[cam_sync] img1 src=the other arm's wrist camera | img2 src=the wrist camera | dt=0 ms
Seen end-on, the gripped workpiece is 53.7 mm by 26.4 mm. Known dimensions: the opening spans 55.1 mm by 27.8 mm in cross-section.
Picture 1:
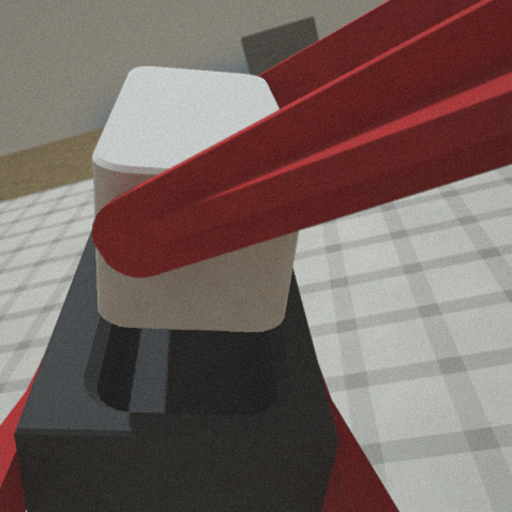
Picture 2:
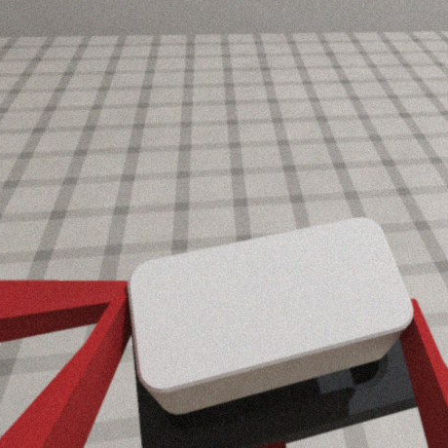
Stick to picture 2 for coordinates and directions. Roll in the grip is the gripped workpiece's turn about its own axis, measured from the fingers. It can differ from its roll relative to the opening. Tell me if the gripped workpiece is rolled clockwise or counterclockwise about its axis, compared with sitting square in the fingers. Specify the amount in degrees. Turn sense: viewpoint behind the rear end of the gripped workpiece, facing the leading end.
17 degrees counterclockwise
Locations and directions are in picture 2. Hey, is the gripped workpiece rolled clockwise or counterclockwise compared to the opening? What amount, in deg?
1 degree counterclockwise
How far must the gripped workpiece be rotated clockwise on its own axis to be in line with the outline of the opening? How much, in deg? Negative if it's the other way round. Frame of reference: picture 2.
1
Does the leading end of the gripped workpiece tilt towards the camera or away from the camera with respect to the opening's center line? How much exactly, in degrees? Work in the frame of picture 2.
1 degree away
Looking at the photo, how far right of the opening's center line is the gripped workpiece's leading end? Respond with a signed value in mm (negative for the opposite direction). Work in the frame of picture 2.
0
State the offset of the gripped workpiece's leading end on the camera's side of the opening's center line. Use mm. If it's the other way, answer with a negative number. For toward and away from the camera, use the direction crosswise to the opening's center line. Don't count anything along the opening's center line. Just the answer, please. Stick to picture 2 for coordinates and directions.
0
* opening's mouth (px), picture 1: (191, 296)
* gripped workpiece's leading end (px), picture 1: (192, 237)
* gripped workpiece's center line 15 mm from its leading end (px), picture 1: (197, 156)
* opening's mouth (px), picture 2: (269, 348)
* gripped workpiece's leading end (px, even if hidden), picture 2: (270, 330)
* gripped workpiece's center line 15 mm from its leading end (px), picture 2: (271, 308)
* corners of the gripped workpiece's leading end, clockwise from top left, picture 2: (149, 307), (357, 260), (390, 354), (164, 416)
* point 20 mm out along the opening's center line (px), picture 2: (271, 321)
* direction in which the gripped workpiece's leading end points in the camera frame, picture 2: [-0.10, 0.51, 0.86]
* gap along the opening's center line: 13 mm
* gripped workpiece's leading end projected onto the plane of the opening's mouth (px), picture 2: (268, 346)
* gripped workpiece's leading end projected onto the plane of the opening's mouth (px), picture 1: (189, 296)
